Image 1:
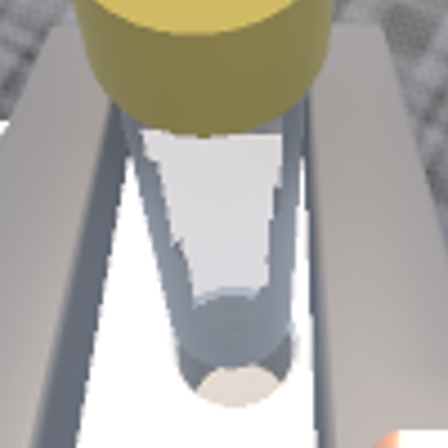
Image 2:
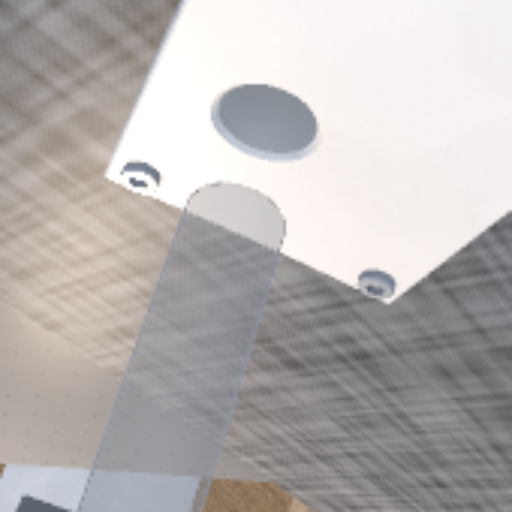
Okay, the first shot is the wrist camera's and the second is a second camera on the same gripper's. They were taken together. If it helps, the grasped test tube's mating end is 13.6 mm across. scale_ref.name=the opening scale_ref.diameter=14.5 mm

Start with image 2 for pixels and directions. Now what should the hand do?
It's lined up and straight, so slide it straight in.
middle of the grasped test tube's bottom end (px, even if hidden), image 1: x=230, y=312
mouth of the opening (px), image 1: x=234, y=349
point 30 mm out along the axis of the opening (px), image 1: x=226, y=274
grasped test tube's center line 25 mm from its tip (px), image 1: x=224, y=238
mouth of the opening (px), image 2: x=266, y=124
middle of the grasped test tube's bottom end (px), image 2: x=237, y=212
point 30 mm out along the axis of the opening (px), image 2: x=211, y=294
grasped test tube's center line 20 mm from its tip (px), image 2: x=196, y=338
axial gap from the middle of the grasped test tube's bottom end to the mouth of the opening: 17 mm
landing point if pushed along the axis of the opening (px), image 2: x=266, y=123
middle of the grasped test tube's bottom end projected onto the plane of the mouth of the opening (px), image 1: x=234, y=349
